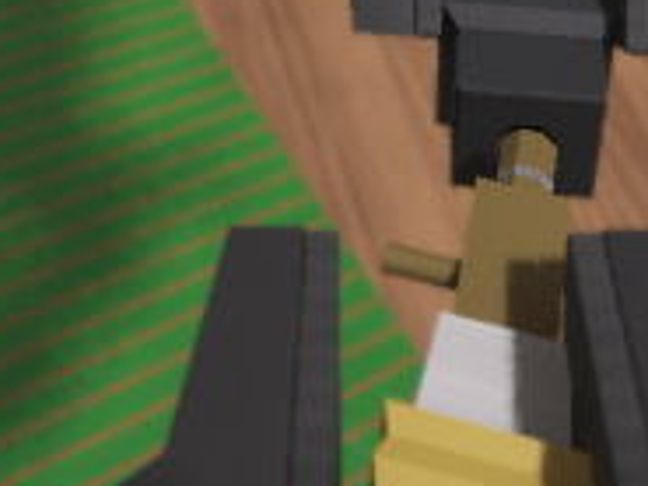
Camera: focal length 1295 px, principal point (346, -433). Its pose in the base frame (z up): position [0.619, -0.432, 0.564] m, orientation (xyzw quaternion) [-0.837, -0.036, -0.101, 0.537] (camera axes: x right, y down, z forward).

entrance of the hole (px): (526, 145)
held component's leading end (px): (529, 148)
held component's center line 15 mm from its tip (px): (506, 314)
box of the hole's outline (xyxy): [498, 125, 555, 165]
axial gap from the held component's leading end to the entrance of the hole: 2.9 mm
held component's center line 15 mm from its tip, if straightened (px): (535, 319)
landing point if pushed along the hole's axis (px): (528, 120)
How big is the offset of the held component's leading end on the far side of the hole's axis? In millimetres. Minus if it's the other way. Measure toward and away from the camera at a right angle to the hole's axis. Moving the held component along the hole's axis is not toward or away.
-3.1
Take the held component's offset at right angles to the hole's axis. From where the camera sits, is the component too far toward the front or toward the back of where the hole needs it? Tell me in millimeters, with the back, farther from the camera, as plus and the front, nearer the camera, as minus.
-3.1 mm
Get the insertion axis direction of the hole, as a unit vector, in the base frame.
[0.13, 0.99, 0.06]
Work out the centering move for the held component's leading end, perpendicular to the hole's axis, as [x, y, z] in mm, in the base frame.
[0.7, 0.1, -3.0]
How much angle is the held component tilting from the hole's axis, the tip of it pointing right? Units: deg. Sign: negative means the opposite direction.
+8.1
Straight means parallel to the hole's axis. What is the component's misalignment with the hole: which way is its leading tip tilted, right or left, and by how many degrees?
Right, 8.1 degrees
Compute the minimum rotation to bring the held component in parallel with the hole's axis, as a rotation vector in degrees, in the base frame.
[-1, 0, 8]
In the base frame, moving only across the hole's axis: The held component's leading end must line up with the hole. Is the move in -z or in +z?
-z
